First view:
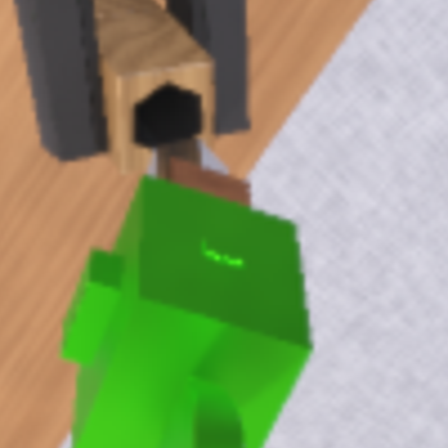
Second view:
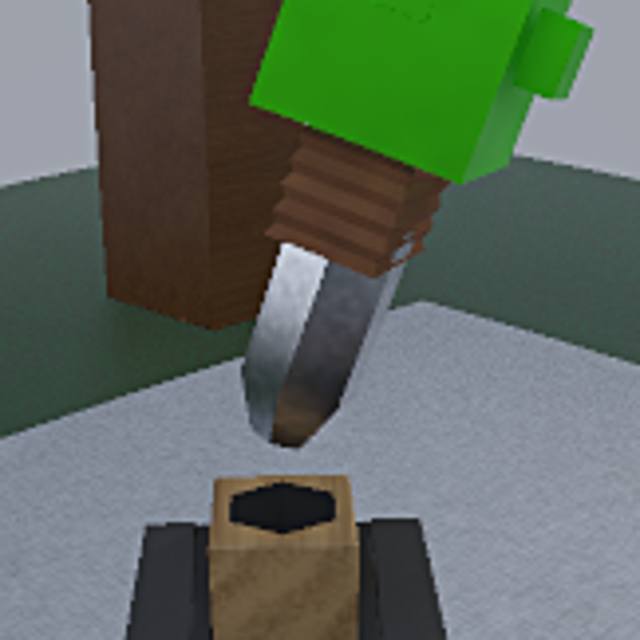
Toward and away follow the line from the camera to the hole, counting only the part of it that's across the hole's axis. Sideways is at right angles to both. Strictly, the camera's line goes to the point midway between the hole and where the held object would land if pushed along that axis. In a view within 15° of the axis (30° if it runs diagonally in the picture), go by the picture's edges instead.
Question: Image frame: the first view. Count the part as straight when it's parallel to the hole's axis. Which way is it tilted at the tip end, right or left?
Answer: right
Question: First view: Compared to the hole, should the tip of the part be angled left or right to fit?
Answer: Left.
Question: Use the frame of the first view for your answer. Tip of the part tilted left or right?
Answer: Right
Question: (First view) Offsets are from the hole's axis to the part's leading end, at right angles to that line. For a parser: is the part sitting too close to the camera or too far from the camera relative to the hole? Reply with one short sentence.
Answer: It is too far from the camera.
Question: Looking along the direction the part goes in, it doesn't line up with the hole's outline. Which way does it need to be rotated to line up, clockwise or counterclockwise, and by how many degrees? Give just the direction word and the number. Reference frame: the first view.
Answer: counterclockwise 21
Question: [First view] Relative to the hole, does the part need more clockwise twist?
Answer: No.
